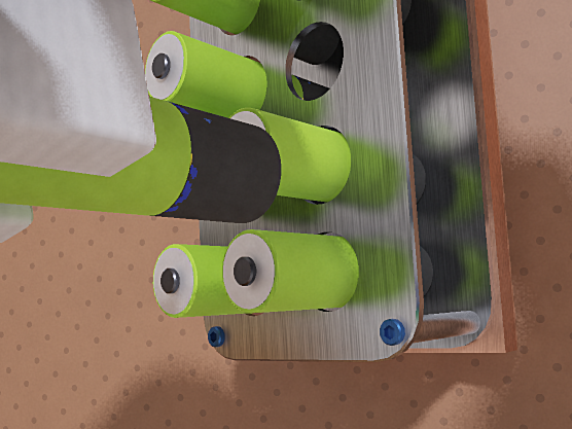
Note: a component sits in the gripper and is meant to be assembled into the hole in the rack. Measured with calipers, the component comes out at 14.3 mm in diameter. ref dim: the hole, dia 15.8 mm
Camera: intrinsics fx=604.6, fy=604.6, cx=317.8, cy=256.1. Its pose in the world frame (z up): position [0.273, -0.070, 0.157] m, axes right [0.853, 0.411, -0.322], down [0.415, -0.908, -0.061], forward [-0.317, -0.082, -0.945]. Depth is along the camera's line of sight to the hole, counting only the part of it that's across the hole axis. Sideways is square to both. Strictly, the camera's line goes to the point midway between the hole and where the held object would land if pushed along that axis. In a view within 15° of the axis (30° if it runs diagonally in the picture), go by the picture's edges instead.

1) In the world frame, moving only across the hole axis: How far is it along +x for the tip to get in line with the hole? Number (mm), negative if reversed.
-25
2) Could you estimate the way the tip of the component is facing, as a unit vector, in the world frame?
[0.27, 0.17, -0.95]
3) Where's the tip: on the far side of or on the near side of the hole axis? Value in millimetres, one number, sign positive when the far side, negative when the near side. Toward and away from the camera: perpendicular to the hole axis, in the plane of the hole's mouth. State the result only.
-24
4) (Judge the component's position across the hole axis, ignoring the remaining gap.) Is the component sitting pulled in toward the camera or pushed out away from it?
Pulled in toward the camera, 24 mm.
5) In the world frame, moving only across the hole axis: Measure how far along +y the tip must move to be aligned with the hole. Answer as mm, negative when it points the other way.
20
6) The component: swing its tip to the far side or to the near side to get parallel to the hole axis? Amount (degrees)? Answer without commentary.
near side, 4°
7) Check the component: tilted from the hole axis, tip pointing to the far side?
yes
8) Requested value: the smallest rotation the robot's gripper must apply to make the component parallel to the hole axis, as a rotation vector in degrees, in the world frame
[1, -4, 0]
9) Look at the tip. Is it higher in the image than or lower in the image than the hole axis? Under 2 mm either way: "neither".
lower
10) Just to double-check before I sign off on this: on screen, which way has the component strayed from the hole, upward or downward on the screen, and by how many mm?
Downward, 21 mm
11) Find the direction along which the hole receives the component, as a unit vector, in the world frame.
[0.33, 0.19, -0.93]
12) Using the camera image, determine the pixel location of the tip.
(245, 174)
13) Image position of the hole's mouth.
(313, 61)
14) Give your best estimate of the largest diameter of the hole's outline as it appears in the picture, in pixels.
81 px
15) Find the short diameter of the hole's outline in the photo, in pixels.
55 px
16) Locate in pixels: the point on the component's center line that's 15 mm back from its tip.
(162, 159)
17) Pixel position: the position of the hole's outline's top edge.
(324, 22)
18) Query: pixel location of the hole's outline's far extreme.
(287, 55)
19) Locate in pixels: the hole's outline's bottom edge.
(302, 99)
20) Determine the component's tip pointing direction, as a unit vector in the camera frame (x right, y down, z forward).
[0.60, 0.02, 0.80]
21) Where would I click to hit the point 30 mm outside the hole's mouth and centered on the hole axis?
(193, 13)
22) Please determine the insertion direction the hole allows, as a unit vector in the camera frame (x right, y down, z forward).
[0.65, 0.02, 0.76]
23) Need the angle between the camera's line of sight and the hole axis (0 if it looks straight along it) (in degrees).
45°
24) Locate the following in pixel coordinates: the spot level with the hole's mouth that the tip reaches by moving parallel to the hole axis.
(373, 196)
